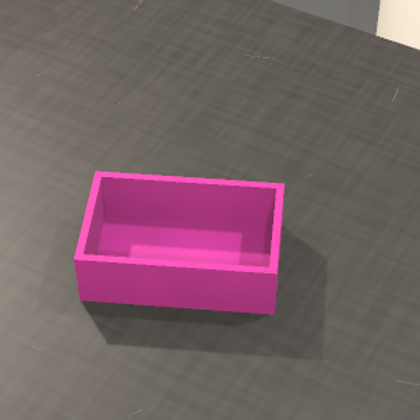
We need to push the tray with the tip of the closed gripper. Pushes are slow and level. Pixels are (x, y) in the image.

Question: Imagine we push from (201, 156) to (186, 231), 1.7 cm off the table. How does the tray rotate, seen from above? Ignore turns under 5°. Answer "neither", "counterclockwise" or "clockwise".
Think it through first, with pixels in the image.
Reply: In the image, it goes mostly down.
The center of mass is at (183, 246). Projected to the push's height, it's at (183, 240).
The push's line passes through the center of mass.
Pushing down, through the center of mass, slides it with almost no turn.
Answer: neither
